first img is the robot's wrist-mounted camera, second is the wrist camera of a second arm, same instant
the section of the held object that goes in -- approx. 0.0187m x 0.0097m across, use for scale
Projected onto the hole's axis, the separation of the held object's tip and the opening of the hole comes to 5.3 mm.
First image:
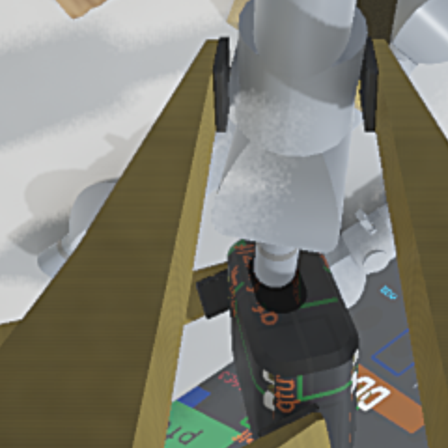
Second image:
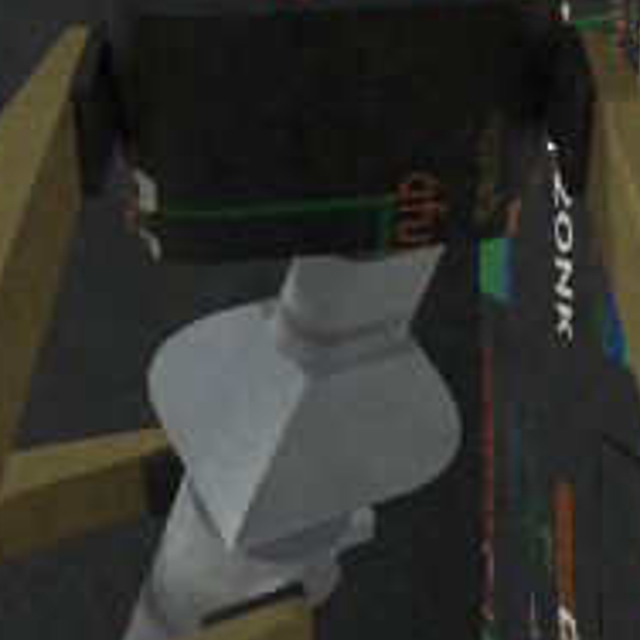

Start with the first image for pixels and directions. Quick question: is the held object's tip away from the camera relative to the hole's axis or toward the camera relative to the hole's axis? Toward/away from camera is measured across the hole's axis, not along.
Away
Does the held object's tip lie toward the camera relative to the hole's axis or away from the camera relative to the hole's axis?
Away
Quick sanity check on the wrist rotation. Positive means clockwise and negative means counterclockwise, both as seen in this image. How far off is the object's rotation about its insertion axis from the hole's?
23.0°
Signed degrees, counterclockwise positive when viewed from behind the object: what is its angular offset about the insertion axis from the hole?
-23.0
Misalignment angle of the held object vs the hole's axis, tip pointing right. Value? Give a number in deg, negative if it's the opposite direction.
-4.1
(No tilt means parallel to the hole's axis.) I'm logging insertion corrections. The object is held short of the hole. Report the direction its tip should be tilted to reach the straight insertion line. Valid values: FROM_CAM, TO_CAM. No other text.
TO_CAM
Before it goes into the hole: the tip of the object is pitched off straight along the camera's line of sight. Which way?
Away from the lens
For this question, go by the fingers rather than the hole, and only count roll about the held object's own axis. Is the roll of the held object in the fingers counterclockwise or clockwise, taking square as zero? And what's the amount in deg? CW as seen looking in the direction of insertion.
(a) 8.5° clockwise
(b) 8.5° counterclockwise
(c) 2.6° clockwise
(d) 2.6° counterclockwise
a
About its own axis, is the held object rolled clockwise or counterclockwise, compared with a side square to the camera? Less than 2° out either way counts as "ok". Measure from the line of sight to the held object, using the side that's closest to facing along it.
Clockwise
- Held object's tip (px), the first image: [277, 254]
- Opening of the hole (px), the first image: [276, 280]
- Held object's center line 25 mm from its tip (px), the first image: [284, 189]
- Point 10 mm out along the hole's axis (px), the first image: [276, 248]
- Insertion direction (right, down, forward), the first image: [0.01, 0.90, 0.43]
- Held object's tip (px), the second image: [379, 227]
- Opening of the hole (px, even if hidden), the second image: [357, 201]
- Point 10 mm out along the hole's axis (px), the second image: [354, 264]
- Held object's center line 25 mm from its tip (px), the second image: [321, 367]
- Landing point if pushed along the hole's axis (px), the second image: [381, 193]
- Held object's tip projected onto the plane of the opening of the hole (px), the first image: [278, 270]
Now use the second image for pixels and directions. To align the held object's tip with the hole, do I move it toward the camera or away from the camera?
Toward
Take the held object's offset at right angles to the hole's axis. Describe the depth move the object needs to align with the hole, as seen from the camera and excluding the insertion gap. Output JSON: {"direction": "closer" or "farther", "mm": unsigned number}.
{"direction": "closer", "mm": 1.6}
